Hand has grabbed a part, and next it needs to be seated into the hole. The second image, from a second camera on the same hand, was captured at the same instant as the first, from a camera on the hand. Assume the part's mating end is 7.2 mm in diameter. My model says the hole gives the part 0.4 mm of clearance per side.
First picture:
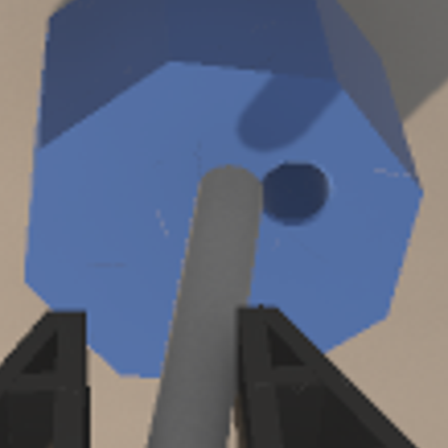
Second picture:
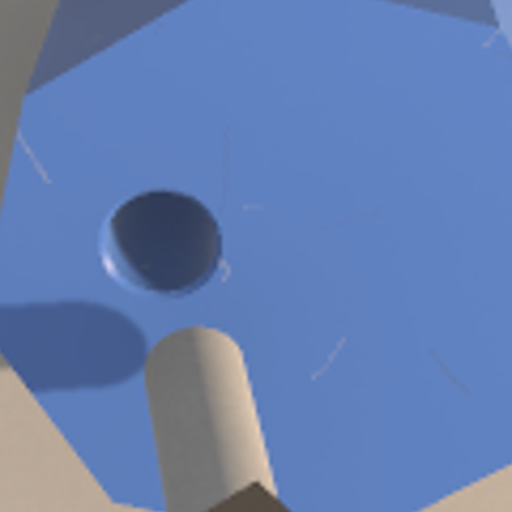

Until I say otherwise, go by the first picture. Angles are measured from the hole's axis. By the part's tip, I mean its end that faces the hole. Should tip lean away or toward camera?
away

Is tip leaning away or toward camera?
toward
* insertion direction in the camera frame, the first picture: [-0.01, -0.64, 0.77]
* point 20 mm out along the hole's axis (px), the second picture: (141, 377)
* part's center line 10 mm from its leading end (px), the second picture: (210, 450)
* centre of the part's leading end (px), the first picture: (231, 192)

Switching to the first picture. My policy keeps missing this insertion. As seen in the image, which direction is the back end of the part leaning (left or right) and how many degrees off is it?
Left, 10.0 degrees
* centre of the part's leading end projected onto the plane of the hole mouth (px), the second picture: (196, 341)
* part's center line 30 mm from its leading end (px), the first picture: (198, 383)

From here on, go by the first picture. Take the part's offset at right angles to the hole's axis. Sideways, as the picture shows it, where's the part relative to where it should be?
Too far left

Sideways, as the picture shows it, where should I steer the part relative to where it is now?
Further right
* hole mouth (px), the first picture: (295, 193)
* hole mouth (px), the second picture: (160, 244)
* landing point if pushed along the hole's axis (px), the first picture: (228, 170)

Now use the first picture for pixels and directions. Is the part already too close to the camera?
Yes
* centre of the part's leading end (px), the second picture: (193, 369)
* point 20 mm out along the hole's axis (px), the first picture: (315, 301)
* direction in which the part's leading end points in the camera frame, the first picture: [0.15, -0.68, 0.72]
